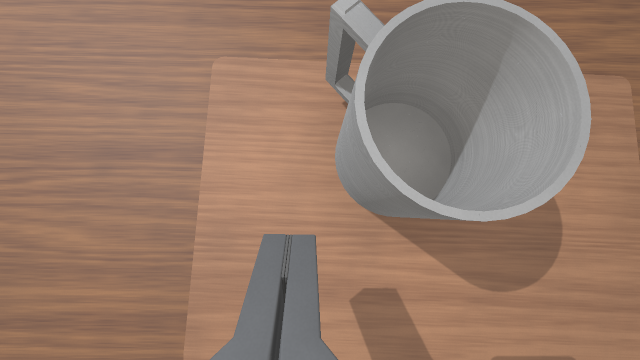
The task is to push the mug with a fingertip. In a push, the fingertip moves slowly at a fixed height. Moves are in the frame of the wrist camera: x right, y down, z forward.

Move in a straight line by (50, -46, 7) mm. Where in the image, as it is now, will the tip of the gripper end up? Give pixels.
(403, 145)

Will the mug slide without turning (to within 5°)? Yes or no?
Yes
